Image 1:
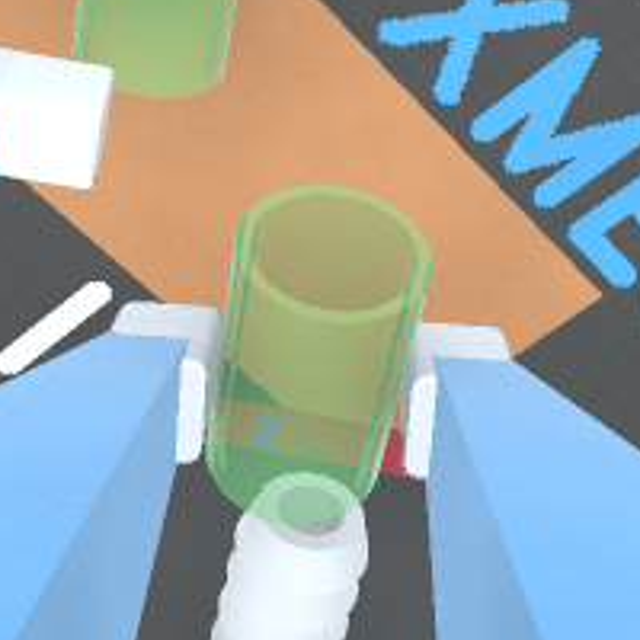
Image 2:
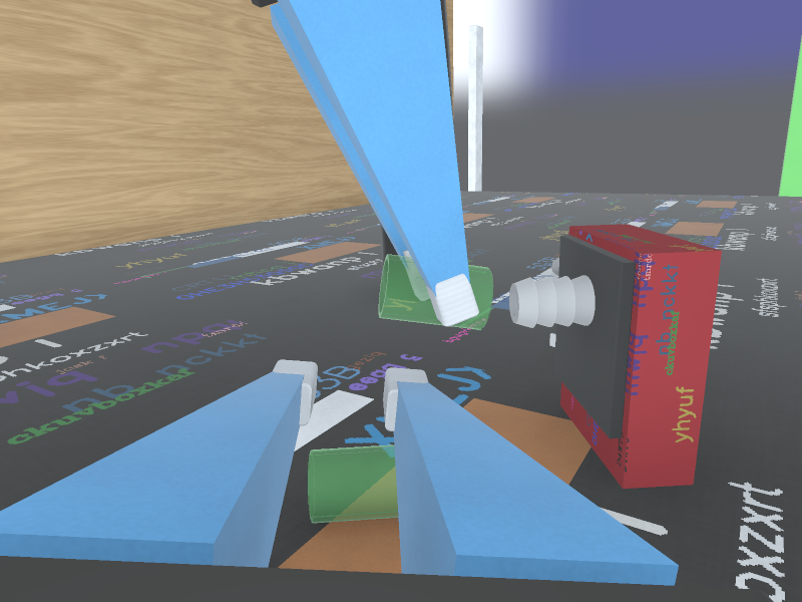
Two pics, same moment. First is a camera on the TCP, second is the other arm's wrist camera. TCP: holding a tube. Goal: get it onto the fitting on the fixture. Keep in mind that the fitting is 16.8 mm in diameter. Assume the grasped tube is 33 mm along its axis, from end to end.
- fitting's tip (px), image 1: [311, 510]
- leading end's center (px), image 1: [293, 453]
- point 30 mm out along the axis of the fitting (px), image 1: [364, 312]
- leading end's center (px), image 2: [483, 298]
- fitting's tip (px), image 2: [513, 303]
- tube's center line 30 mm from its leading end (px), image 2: [391, 287]
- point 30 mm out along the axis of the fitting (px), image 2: [423, 307]
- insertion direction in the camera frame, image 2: [1.00, -0.04, 0.05]
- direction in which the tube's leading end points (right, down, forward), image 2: [0.98, 0.12, 0.13]
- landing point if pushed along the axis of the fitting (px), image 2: [517, 297]
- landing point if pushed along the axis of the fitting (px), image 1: [275, 522]
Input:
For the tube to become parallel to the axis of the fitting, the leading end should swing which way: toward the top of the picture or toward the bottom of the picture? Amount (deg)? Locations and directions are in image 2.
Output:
up, 9°
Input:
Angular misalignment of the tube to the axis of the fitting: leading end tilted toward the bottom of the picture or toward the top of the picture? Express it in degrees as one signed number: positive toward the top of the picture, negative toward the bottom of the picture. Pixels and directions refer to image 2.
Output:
-9
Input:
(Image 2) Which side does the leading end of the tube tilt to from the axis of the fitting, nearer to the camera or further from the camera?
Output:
further
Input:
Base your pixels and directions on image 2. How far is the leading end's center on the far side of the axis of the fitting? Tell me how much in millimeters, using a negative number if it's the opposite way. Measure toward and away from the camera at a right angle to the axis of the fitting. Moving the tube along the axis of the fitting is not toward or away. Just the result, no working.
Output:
-4.8
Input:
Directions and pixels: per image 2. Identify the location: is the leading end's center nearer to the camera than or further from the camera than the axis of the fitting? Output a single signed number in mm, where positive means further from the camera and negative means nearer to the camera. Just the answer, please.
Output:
-4.8
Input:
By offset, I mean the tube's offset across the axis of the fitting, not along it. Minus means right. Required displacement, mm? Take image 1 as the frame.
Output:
-3.8 mm
